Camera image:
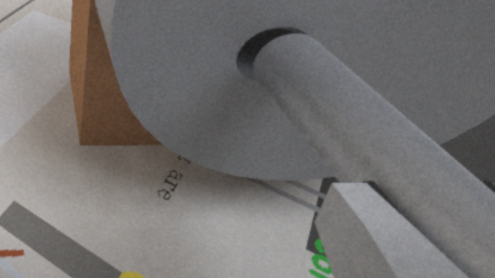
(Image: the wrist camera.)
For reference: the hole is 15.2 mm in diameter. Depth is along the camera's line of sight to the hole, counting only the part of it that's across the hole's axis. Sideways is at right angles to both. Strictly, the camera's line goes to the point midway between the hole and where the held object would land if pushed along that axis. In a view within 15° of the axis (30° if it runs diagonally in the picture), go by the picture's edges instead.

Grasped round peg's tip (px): [287, 62]
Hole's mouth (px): [272, 59]
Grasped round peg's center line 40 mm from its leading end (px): [435, 215]
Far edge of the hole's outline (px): [288, 78]
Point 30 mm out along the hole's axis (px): [355, 163]
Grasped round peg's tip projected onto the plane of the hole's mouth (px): [280, 54]
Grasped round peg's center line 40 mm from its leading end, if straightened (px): [425, 226]

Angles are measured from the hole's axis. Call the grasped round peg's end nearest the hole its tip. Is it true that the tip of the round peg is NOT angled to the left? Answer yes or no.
no

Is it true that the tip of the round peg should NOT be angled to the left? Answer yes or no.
yes

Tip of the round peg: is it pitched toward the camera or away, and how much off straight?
Away, 2°

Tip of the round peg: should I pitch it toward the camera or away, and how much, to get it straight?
Toward, 2°

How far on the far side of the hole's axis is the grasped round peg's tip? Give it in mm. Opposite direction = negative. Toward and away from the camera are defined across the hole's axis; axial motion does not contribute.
0
